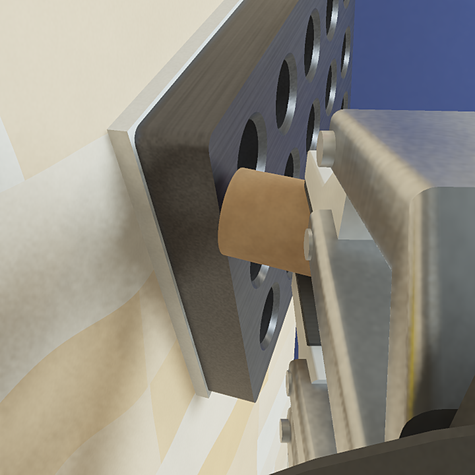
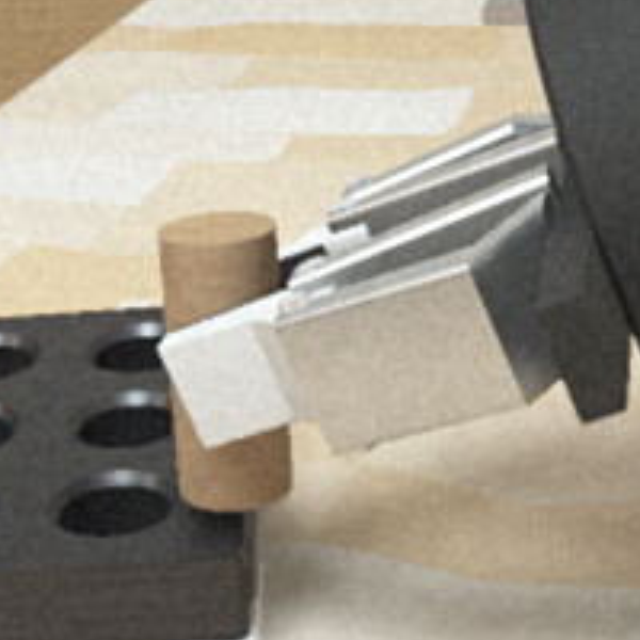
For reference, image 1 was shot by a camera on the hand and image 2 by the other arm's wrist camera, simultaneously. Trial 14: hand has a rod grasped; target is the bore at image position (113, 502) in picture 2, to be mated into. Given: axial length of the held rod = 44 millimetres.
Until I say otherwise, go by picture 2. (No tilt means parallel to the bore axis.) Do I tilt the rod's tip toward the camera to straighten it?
No.

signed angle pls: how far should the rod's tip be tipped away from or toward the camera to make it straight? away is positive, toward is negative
+5°

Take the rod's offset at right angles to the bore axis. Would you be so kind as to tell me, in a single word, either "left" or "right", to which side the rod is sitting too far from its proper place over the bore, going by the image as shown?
right

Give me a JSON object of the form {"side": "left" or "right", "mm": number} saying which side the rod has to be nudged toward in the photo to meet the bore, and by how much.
{"side": "left", "mm": 20}

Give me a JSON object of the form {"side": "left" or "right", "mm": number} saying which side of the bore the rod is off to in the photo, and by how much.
{"side": "right", "mm": 20}

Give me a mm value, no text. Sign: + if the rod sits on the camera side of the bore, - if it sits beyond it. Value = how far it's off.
4
